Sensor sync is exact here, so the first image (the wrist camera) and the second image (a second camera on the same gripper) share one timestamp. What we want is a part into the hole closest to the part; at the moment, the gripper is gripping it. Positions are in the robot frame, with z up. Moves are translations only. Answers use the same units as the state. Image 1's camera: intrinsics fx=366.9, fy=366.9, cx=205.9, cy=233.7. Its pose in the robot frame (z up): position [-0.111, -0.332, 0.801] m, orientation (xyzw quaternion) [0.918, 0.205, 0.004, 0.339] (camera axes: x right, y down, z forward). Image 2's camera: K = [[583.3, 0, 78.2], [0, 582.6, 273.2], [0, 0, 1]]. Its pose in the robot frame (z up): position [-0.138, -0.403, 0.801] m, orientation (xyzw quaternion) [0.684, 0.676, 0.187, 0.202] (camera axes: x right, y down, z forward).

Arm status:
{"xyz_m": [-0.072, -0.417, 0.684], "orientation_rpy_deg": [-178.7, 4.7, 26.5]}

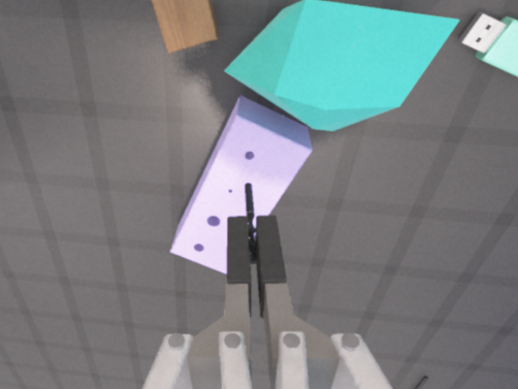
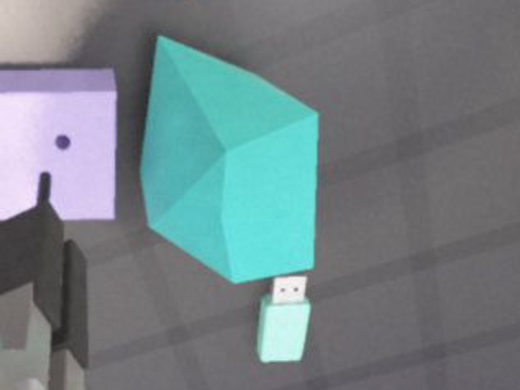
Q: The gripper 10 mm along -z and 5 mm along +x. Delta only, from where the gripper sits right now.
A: [0.005, 0.000, -0.010]

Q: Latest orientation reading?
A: [-178.7, 4.7, 26.5]

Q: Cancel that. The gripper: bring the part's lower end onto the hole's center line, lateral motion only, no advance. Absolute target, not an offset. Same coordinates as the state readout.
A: [-0.074, -0.413, 0.684]
